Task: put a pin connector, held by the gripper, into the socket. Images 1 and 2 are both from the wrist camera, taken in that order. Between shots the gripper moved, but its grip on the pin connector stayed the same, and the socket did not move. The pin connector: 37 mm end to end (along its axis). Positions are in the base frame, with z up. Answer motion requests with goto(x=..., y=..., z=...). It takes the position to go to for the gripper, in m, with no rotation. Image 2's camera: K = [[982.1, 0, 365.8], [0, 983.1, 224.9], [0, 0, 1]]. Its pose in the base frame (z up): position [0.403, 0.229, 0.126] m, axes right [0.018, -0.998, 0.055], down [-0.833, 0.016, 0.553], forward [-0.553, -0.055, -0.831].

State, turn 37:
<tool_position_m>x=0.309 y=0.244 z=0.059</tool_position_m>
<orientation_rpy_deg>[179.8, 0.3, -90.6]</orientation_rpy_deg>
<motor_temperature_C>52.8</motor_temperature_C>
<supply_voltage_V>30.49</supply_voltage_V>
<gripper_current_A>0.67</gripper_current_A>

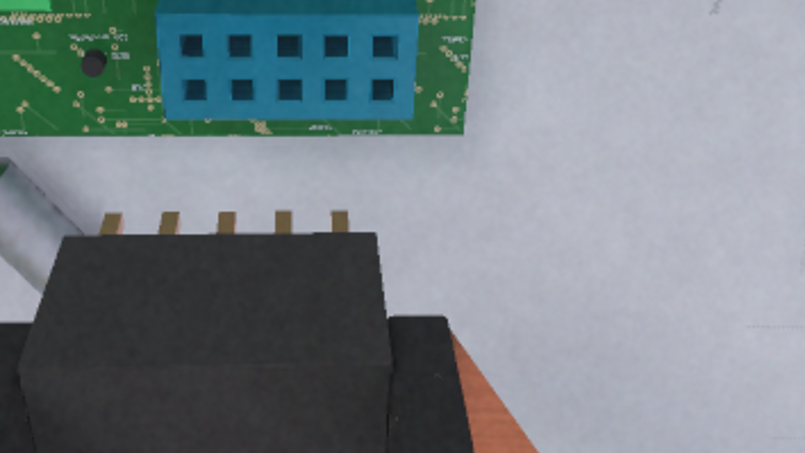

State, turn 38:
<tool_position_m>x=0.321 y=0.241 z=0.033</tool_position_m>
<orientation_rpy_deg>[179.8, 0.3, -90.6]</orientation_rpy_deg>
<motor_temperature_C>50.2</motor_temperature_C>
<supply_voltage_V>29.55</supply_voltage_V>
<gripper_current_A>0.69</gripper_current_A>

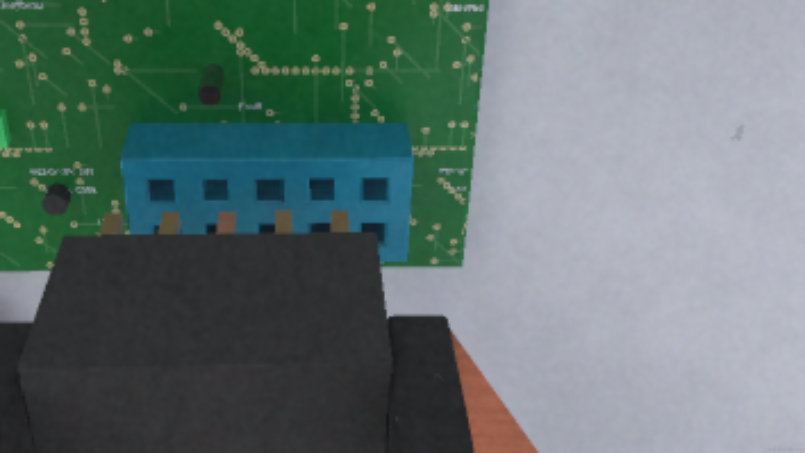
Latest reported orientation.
[179.8, 0.3, -90.6]
